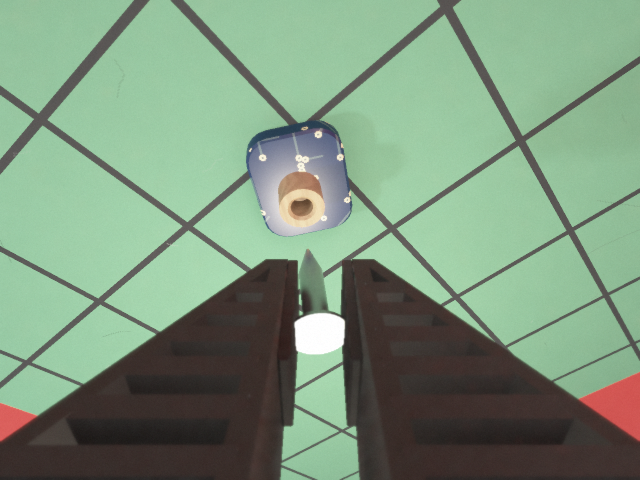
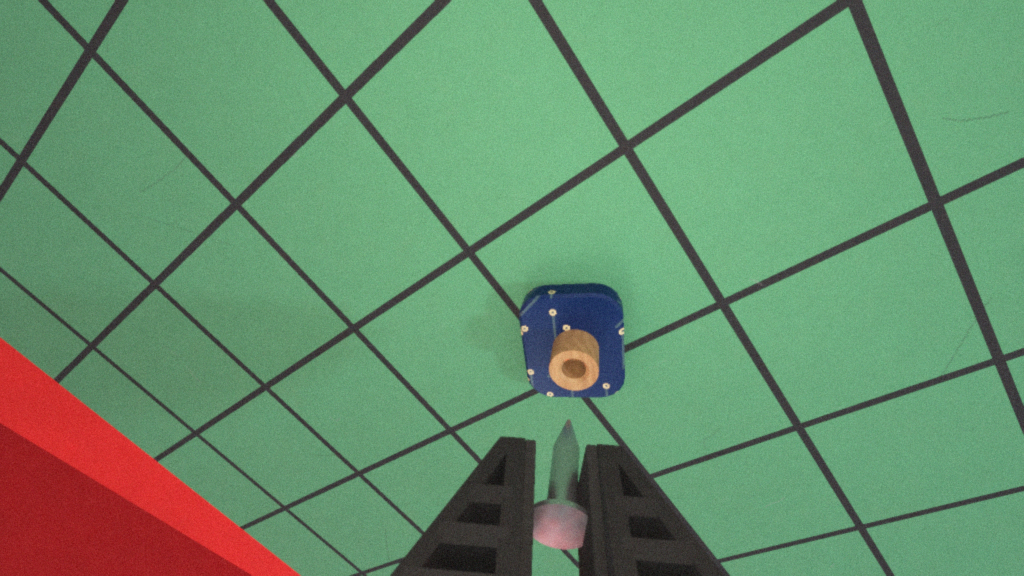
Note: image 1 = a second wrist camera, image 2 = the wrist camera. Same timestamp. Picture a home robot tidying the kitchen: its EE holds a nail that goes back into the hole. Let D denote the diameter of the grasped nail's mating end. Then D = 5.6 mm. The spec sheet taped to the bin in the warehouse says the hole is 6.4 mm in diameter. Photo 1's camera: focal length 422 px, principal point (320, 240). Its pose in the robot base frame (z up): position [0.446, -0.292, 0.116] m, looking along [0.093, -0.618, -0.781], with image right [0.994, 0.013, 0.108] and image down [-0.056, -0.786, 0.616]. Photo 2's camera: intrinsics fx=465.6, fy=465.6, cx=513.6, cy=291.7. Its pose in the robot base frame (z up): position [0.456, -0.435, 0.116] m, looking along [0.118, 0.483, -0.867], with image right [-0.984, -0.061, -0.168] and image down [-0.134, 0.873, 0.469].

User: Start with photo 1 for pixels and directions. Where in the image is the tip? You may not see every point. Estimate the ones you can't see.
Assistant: (307, 250)
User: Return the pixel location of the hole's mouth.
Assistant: (302, 208)
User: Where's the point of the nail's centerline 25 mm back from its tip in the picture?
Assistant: (317, 328)
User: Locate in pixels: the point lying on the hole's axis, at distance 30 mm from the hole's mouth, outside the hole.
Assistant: (312, 282)
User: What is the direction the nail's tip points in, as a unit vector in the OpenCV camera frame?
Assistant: [-0.10, -0.62, 0.78]
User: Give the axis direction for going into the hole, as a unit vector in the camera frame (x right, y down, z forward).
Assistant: [-0.11, -0.62, 0.78]
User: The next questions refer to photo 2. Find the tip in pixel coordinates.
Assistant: (568, 420)
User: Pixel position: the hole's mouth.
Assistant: (573, 370)
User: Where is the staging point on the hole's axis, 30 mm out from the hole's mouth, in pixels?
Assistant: (565, 461)
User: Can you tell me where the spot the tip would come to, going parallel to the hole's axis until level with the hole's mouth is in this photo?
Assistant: (573, 370)
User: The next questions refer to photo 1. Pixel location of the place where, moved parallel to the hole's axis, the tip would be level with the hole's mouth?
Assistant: (302, 208)
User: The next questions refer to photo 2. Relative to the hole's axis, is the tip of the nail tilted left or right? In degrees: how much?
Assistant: 0°
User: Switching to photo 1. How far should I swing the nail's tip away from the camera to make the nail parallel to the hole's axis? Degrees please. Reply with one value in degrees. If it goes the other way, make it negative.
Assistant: 0
